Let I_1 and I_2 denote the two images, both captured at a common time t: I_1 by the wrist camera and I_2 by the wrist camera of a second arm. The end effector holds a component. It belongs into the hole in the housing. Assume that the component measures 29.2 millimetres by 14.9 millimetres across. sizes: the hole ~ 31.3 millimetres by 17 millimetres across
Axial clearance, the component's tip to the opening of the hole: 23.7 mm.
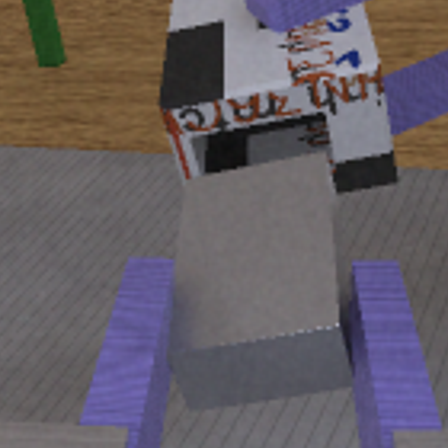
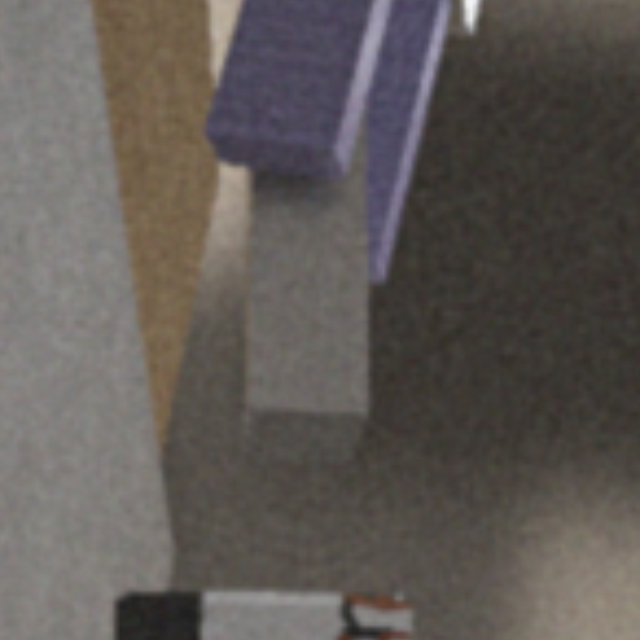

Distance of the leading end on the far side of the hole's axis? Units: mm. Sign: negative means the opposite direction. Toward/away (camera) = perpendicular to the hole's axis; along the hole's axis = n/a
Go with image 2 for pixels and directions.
-0.4
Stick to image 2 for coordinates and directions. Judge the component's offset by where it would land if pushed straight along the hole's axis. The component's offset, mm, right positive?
5.9 mm
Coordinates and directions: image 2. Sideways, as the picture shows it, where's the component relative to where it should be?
Too far right
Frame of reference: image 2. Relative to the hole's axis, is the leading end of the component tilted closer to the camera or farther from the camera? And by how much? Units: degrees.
2° closer
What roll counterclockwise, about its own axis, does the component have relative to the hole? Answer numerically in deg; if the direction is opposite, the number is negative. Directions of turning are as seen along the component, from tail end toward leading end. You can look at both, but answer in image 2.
2
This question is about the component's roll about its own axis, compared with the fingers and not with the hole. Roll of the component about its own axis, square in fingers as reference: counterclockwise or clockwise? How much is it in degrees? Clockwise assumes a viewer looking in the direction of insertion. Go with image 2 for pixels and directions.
14° counterclockwise
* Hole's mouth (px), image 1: (264, 155)
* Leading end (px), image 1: (263, 194)
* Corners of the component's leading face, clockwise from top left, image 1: (185, 178), (325, 150), (340, 209), (205, 234)
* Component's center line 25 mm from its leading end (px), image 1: (262, 273)
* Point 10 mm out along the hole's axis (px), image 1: (265, 179)
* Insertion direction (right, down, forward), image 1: [0.01, -0.58, 0.82]
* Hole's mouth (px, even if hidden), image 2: (254, 612)
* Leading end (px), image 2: (301, 438)
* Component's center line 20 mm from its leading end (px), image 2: (301, 300)
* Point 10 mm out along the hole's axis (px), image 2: (256, 538)
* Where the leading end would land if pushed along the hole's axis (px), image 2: (298, 612)
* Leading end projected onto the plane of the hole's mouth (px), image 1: (261, 133)
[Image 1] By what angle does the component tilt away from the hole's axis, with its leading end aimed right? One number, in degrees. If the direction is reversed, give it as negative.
2
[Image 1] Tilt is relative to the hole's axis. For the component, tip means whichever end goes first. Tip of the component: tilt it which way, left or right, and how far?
2° to the left
